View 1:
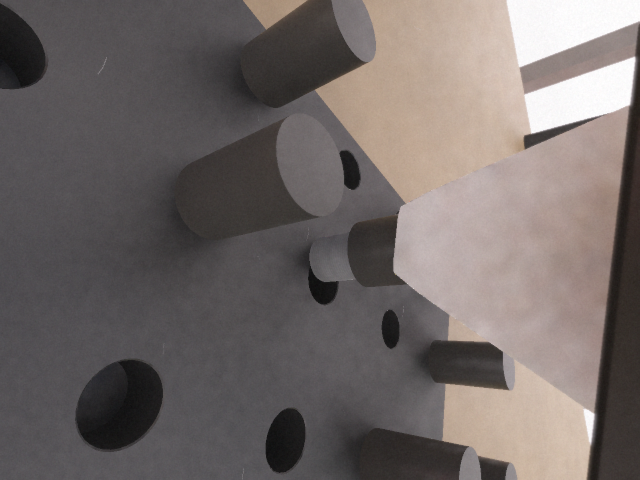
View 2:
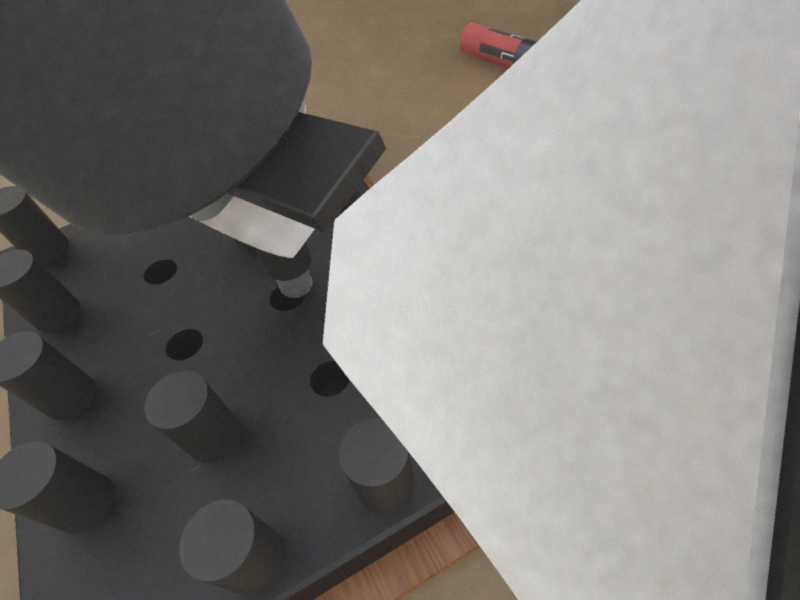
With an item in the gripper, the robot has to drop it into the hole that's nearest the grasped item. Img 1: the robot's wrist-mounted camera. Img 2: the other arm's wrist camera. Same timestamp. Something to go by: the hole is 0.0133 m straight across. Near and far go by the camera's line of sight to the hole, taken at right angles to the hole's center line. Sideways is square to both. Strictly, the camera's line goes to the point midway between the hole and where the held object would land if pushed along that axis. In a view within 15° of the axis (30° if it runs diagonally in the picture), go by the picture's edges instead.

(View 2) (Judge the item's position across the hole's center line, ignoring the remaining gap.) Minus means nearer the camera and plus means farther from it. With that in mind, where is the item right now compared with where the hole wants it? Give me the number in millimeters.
+3.2 mm

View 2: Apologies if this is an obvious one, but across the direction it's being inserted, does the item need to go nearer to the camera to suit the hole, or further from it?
nearer

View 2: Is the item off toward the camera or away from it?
away

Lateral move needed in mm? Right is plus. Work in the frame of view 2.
-4.8 mm

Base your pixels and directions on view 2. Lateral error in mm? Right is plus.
4.8 mm

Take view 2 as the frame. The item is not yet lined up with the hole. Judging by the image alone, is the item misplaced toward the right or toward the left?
Toward the right
